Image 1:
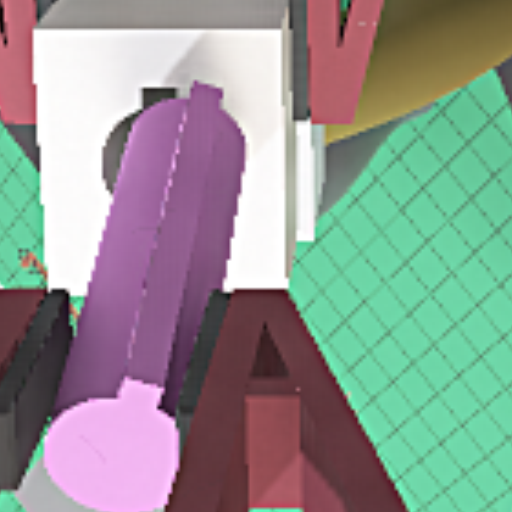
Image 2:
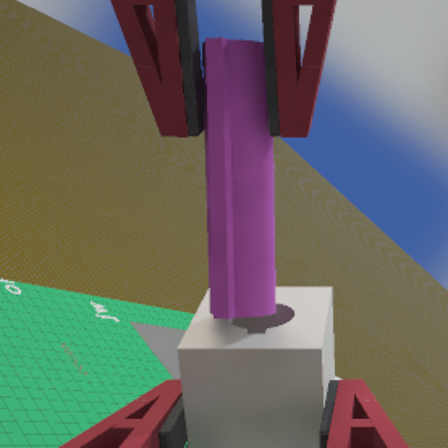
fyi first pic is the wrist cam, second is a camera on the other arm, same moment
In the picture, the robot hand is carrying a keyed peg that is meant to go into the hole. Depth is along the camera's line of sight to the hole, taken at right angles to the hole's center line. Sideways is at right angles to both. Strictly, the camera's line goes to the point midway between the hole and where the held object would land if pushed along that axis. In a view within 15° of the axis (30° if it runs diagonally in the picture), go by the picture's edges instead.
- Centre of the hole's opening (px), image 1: (162, 166)
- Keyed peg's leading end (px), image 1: (187, 149)
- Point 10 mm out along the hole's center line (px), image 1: (148, 197)
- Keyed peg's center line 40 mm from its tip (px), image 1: (130, 404)
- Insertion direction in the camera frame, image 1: [-0.01, -0.29, 0.96]
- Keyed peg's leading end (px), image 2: (243, 312)
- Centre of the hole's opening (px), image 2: (261, 315)
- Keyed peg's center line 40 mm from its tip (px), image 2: (238, 84)
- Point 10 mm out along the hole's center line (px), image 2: (257, 264)
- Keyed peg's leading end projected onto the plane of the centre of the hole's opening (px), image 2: (243, 320)
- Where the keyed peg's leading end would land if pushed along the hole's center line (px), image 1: (189, 144)
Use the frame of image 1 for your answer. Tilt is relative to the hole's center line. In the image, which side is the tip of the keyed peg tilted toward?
Left
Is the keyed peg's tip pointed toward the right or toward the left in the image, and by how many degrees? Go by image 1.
Toward the left, 5°
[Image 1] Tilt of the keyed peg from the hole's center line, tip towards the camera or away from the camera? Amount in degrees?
Towards, 13°
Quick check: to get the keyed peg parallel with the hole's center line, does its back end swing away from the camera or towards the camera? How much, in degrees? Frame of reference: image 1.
Towards, 13°
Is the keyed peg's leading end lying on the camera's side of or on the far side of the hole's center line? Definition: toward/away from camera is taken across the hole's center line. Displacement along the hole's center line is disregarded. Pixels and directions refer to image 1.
Camera's side
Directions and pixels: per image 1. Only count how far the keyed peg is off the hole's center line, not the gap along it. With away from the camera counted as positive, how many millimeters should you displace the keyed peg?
3.2 mm
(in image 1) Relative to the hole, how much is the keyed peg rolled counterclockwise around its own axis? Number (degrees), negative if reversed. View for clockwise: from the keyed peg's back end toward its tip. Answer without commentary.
-19
